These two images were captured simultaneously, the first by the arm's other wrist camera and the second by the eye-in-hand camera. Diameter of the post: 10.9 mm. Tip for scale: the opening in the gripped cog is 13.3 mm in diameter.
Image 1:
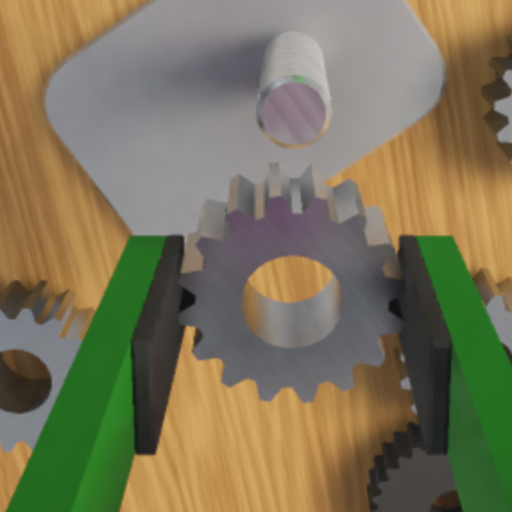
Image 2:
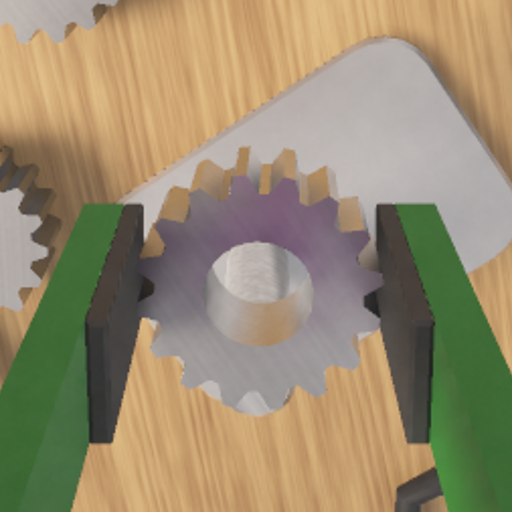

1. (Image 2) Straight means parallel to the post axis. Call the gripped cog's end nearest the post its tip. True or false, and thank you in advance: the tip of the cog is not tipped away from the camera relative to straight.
False

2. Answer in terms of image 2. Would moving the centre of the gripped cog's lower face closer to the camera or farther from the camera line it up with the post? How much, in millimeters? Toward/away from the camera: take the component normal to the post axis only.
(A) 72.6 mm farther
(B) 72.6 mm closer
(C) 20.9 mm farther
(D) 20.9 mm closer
C

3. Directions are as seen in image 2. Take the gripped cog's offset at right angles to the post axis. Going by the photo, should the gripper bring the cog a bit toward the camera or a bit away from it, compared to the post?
A bit away from the camera, 20.9 mm.

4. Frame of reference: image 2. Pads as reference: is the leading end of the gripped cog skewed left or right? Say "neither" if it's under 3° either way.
neither

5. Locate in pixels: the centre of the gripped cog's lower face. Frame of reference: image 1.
(289, 260)

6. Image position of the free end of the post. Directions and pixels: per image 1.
(293, 113)

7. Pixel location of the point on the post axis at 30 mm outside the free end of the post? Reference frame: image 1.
(294, 176)

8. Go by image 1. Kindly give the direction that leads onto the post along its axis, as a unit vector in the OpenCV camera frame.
[0.00, -0.22, 0.98]

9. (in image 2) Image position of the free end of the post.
(256, 385)

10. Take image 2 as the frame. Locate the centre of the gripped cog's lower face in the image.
(261, 255)

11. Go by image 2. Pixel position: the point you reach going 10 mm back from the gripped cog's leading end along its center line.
(259, 285)

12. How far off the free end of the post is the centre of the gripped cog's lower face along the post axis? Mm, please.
3.4 mm

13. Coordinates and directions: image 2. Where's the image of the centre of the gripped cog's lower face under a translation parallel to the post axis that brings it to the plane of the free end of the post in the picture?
(261, 245)

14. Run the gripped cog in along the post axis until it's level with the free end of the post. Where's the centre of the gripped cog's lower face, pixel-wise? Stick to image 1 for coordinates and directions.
(289, 251)

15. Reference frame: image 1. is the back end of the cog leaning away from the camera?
yes

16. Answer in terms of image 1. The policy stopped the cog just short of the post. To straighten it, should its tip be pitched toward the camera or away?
Its tip should be pitched away from the camera.
